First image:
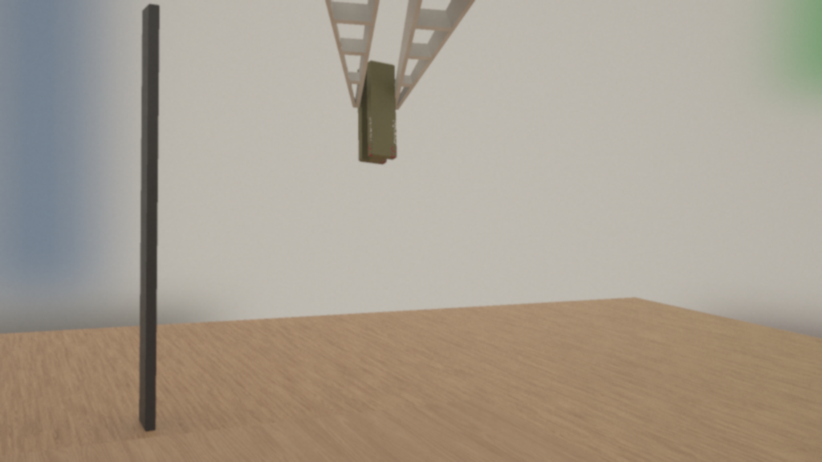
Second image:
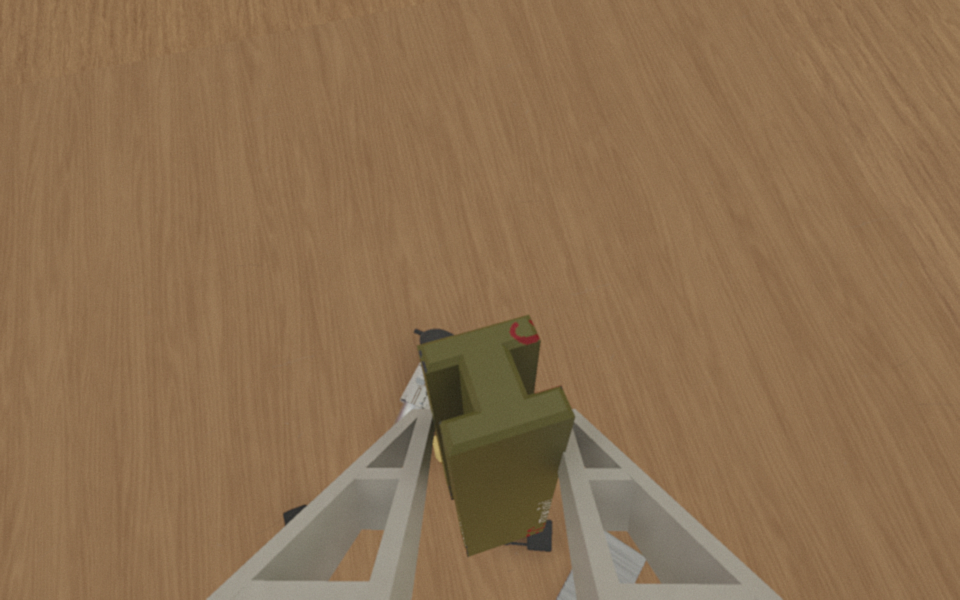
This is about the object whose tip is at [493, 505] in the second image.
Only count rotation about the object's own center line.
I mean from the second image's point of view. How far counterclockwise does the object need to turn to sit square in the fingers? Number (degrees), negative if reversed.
-18
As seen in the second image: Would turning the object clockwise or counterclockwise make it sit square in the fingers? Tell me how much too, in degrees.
Clockwise, 18°
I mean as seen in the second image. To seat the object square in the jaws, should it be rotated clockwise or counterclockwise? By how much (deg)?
Clockwise, 18°
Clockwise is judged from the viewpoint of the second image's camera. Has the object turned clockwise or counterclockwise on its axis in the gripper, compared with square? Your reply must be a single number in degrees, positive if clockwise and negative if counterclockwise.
-18
